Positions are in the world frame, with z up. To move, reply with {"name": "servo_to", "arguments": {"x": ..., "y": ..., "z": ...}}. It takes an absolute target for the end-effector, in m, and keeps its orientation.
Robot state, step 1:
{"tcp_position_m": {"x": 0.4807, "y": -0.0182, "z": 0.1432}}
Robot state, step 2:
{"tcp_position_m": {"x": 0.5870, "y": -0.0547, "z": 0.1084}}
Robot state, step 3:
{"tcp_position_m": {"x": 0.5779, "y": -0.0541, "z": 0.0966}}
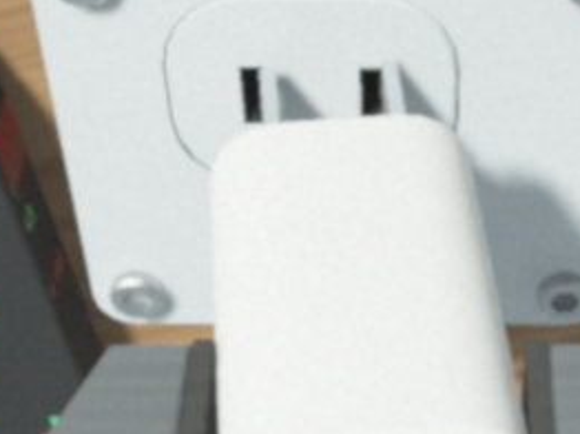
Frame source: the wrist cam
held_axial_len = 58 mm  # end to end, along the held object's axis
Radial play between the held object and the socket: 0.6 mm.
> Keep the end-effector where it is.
{"name": "servo_to", "arguments": {"x": 0.5779, "y": -0.0541, "z": 0.0966}}
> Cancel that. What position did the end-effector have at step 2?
{"x": 0.5870, "y": -0.0547, "z": 0.1084}
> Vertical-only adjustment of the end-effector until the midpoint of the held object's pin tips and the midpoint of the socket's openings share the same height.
{"name": "servo_to", "arguments": {"x": 0.5779, "y": -0.0541, "z": 0.0957}}
